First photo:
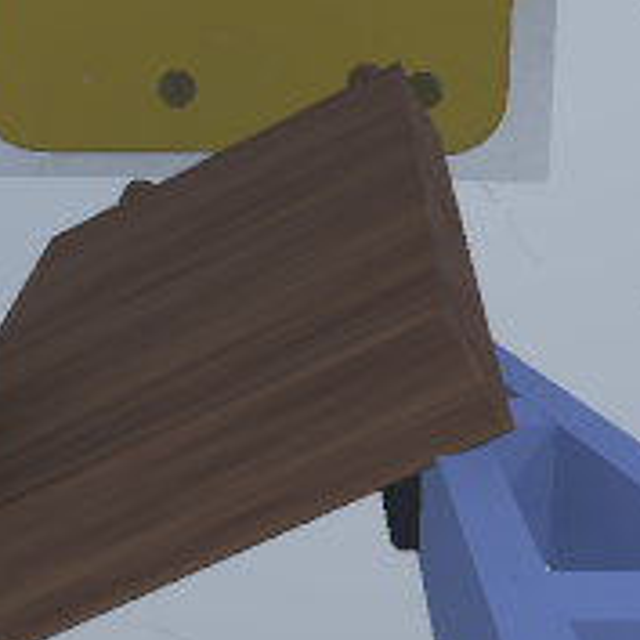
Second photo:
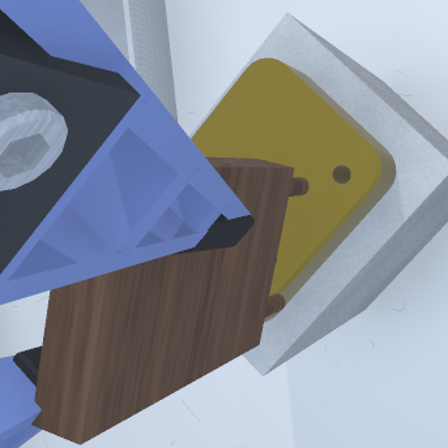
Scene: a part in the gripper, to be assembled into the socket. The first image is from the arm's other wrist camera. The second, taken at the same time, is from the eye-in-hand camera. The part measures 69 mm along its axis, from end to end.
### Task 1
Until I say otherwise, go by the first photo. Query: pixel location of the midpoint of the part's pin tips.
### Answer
(252, 138)
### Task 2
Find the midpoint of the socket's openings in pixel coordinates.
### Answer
(299, 90)
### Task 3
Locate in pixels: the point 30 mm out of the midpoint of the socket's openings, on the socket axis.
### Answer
(307, 180)
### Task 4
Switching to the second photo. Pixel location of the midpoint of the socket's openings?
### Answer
(304, 217)
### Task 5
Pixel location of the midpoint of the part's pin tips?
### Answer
(290, 244)
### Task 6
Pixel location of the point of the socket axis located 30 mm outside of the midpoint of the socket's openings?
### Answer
(251, 222)
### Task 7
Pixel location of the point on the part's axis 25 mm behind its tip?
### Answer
(237, 258)
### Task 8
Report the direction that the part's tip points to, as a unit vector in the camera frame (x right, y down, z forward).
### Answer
[0.29, -0.09, 0.95]
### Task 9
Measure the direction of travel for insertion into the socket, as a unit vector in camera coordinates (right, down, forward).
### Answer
[0.25, -0.05, 0.97]
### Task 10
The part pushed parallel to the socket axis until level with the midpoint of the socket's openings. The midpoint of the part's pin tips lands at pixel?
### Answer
(300, 242)
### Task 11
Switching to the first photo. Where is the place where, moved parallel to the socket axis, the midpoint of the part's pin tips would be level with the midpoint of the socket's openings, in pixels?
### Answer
(253, 119)
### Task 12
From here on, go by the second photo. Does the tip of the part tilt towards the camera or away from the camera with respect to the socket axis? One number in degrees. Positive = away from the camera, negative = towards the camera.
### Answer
-3
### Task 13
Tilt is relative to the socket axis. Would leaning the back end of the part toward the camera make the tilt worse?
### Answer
No
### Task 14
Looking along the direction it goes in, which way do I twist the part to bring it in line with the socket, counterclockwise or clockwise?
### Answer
Twist it 29° clockwise.
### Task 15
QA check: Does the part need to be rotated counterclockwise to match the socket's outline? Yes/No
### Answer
No
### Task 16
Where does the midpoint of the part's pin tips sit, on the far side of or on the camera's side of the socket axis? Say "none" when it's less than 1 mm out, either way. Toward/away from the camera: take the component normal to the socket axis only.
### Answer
Far side
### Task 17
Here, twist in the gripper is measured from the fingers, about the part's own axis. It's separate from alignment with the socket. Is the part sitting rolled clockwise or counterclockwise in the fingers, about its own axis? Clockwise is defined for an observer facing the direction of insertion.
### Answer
Counterclockwise
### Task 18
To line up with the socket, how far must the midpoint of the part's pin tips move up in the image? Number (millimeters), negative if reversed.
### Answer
6.1
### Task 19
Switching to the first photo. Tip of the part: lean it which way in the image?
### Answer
Left
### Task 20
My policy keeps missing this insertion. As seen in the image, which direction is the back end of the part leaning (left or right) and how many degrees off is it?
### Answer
Left, 3 degrees
